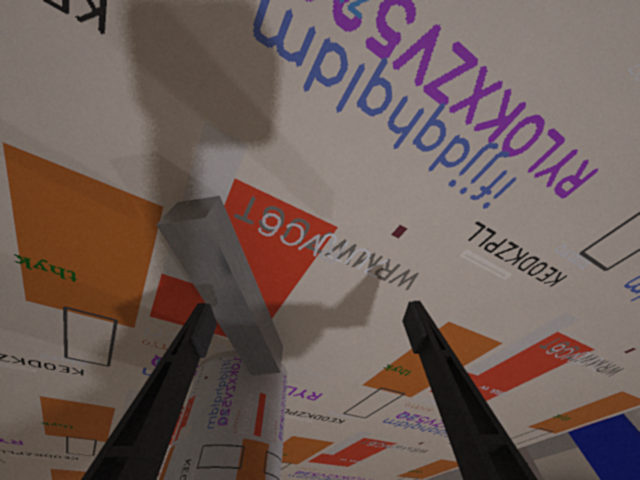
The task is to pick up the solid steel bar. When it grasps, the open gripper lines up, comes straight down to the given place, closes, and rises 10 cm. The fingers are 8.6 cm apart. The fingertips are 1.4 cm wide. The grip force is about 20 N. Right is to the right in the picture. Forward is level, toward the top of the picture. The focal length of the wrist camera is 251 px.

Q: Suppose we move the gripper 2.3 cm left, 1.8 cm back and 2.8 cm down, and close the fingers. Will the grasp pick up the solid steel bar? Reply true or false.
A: true

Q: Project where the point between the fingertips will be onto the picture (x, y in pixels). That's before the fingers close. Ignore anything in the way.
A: (272, 293)

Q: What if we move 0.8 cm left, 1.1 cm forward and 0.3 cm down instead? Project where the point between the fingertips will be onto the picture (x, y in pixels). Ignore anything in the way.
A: (291, 290)

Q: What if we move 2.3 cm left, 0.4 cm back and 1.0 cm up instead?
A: (257, 339)

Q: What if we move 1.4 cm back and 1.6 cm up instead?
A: (311, 362)

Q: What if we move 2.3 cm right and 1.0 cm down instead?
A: (357, 294)

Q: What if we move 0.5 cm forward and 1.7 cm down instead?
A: (310, 277)

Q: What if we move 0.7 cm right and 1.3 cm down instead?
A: (325, 289)

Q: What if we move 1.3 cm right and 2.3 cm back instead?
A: (336, 341)

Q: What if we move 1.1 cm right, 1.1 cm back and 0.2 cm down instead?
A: (333, 322)
